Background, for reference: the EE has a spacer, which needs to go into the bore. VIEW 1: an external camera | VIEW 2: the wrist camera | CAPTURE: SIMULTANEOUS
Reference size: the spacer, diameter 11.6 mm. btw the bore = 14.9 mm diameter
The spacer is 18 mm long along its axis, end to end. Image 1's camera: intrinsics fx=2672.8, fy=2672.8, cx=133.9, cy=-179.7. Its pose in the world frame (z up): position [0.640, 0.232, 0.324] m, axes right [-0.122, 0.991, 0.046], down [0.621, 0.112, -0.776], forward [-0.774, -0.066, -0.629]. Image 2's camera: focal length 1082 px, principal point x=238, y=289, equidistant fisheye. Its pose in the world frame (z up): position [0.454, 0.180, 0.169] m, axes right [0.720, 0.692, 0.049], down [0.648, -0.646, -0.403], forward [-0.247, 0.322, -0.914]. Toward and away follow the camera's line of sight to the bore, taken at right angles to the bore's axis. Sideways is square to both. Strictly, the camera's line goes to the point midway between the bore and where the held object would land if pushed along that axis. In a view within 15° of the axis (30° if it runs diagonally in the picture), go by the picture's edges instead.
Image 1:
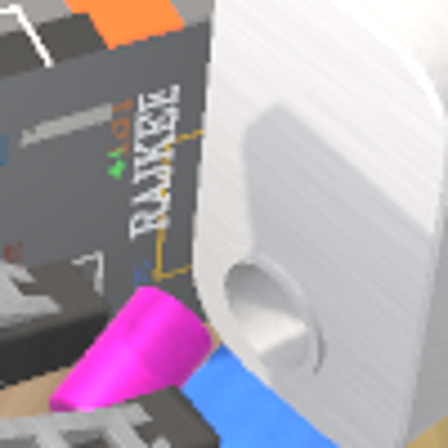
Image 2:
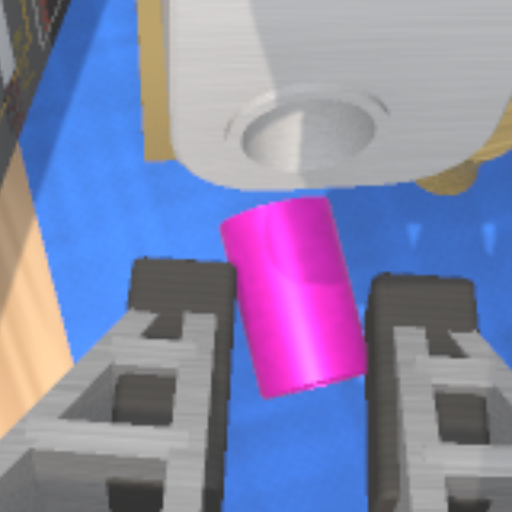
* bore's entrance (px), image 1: x=266, y=315
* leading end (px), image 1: x=175, y=318
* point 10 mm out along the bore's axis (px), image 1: x=207, y=356
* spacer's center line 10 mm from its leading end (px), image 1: x=125, y=380
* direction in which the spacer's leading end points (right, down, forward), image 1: [0.61, -0.66, 0.44]
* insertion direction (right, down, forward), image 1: [0.74, -0.40, 0.54]
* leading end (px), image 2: x=274, y=214
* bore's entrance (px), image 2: x=308, y=137
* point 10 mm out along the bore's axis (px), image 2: x=320, y=217
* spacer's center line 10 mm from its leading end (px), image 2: x=298, y=308
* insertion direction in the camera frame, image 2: [-0.09, -0.91, 0.40]
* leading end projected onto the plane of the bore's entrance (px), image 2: x=263, y=125
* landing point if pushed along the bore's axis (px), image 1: x=238, y=275
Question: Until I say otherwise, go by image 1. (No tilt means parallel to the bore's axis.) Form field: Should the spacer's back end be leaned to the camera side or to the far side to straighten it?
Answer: The back end should be leaned 9° to the camera side.
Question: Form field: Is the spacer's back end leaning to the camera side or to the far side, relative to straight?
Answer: The back end leans 9° to the far side.
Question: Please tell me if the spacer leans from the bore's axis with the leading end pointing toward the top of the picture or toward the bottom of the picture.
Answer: up
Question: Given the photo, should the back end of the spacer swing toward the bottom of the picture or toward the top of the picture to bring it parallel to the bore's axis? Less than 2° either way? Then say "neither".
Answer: up
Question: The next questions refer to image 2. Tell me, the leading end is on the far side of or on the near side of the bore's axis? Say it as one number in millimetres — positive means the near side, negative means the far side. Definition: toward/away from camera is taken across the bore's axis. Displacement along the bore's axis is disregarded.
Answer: 3.7
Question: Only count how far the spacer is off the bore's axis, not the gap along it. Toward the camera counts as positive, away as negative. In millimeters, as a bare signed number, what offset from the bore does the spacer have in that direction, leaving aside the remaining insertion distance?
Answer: 3.7
